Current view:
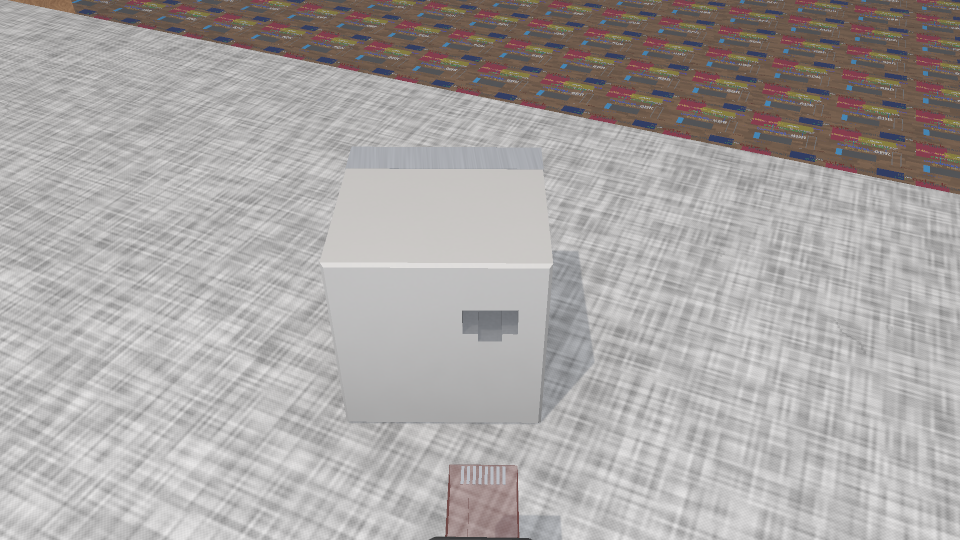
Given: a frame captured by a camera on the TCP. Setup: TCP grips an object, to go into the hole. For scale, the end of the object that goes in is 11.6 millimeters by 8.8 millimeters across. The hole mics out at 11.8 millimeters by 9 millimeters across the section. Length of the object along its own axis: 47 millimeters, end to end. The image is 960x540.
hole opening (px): (490, 322)
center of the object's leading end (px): (483, 475)
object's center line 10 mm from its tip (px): (482, 528)
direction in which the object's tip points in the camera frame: [0.02, -0.65, 0.76]
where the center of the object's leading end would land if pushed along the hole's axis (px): (484, 326)
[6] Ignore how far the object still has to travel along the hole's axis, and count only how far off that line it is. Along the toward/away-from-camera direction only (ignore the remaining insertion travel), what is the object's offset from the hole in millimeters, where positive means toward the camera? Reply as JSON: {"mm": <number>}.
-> {"mm": -1.1}
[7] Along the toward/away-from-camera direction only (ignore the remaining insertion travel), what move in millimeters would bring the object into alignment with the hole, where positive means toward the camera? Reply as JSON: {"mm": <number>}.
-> {"mm": 1.1}
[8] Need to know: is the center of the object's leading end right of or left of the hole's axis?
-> left
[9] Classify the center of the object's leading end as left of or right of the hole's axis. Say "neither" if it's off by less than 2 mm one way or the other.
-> neither
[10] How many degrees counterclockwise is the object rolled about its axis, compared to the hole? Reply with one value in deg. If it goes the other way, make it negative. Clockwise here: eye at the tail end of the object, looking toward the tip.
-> 0
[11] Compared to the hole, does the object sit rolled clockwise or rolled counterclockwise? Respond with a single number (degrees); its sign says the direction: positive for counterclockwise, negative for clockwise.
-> 0
